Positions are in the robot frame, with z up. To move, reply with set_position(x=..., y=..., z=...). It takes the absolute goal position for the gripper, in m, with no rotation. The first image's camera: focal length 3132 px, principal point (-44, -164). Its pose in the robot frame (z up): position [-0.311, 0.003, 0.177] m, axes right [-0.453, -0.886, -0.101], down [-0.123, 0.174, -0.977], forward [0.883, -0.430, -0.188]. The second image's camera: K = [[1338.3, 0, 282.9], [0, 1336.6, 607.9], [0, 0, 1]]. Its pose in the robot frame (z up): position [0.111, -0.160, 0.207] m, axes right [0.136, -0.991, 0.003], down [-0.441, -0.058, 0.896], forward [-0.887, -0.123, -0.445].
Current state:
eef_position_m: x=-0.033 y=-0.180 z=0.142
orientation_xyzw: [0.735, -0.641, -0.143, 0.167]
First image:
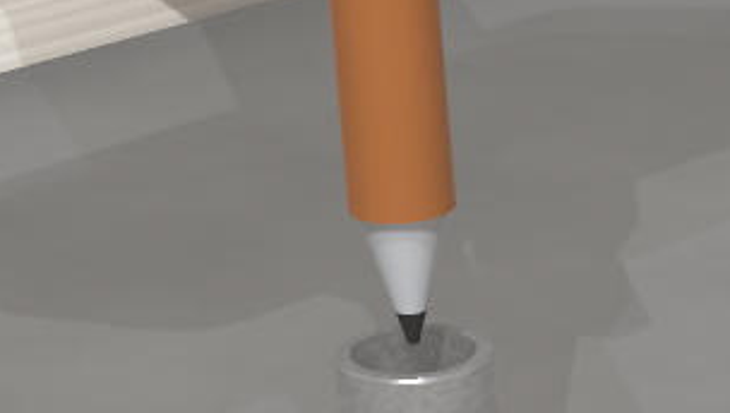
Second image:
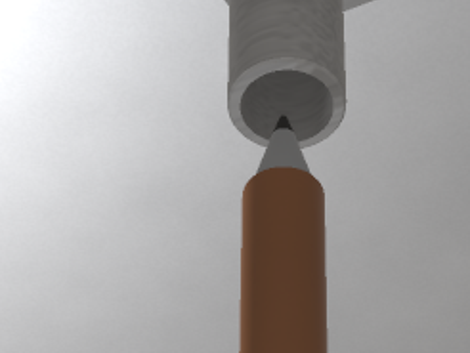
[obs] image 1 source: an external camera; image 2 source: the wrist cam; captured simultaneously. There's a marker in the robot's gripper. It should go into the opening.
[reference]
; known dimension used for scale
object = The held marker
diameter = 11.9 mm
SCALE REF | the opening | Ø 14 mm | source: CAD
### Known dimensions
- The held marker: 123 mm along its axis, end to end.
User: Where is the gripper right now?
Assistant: x=-0.033 y=-0.180 z=0.142
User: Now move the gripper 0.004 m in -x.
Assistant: set_position(x=-0.037, y=-0.180, z=0.142)
